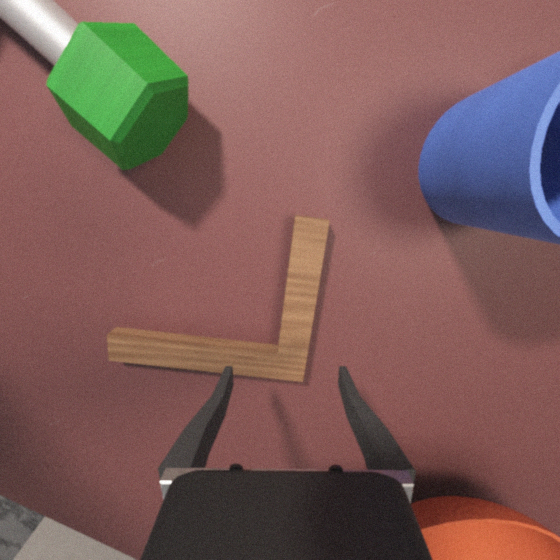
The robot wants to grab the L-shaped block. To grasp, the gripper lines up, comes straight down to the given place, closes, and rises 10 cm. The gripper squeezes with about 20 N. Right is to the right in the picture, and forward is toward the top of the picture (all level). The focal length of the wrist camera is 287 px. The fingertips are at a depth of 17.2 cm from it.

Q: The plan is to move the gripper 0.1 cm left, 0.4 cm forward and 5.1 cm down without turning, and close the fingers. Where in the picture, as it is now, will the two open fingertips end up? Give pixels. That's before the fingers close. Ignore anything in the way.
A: [243, 329] and [326, 329]

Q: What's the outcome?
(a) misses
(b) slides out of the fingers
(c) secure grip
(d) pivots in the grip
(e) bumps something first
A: c

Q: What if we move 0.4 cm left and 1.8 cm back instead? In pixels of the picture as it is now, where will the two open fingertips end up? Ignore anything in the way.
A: [227, 400] and [329, 400]

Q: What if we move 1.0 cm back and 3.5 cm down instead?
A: [242, 357] and [329, 357]

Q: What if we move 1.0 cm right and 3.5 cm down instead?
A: [255, 345] and [344, 345]

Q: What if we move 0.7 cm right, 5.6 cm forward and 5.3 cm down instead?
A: [251, 263] and [339, 262]
